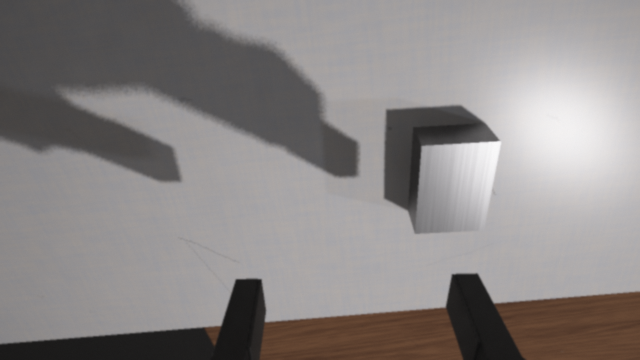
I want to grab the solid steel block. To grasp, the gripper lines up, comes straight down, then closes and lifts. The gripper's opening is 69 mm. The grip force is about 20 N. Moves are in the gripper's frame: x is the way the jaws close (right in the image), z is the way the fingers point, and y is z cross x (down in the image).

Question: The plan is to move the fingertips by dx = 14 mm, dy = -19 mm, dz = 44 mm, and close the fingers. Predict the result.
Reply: A finger hits the solid steel block on the way in.

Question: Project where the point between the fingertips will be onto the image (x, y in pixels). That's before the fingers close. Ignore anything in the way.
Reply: [381, 185]

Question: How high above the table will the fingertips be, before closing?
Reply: 11 mm

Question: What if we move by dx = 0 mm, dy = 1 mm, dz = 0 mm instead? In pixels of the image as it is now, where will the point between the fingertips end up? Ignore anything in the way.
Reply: [357, 294]

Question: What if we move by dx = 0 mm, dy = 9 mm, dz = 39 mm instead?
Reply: [349, 242]

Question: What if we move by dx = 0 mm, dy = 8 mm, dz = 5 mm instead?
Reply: [354, 298]

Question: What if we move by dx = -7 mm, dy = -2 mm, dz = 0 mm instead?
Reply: [337, 290]
